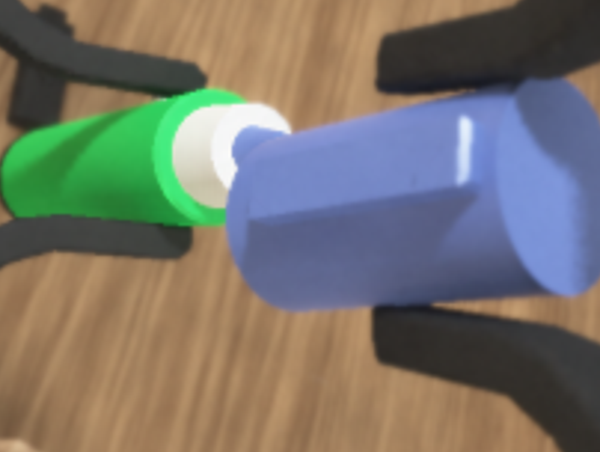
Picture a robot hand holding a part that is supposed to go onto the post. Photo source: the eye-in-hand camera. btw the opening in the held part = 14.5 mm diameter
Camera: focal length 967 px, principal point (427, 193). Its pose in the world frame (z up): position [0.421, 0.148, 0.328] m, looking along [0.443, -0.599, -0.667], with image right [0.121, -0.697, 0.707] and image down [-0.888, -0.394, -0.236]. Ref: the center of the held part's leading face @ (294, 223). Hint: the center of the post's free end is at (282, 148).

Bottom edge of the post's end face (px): (283, 164)
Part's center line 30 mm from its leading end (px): (555, 185)
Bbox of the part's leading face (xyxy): [223, 137, 356, 311]
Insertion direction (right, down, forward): [-0.67, 0.04, 0.75]
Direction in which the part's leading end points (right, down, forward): [-0.76, 0.12, 0.64]
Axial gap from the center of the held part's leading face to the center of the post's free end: 22.9 mm
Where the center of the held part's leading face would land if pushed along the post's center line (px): (182, 227)
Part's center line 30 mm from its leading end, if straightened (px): (524, 216)
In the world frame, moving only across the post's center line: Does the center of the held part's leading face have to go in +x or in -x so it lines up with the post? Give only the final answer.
+x
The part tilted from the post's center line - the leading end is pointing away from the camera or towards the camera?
Towards
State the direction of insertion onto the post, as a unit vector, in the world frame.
[0.21, 0.00, -0.98]
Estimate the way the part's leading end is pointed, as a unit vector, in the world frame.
[0.09, 0.09, -0.99]
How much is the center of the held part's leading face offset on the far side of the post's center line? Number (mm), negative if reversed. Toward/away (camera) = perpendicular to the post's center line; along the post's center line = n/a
-14.5
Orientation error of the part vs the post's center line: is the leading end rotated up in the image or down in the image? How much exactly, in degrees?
Down, 3.8°
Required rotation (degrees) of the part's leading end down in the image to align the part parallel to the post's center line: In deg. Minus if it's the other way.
-3.8
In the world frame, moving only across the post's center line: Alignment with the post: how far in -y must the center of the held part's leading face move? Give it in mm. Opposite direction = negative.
8.9
